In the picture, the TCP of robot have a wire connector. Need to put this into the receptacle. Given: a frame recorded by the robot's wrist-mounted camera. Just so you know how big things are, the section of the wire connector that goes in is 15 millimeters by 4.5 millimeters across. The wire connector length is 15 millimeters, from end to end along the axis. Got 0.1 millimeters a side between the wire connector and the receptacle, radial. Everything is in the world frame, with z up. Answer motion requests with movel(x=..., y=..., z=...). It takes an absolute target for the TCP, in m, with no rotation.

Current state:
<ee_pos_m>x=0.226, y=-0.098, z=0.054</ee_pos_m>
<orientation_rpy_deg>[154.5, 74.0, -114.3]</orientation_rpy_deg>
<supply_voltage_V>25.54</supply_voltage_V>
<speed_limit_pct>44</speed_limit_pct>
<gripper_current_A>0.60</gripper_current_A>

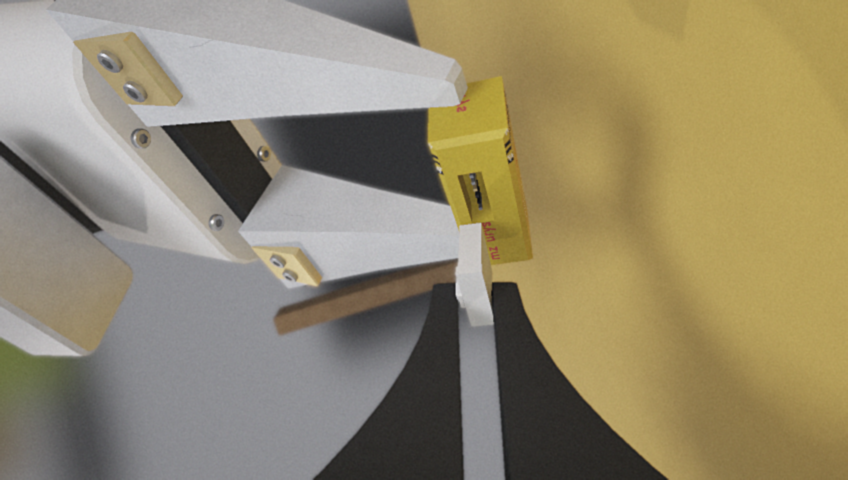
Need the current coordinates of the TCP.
x=0.226, y=-0.098, z=0.054
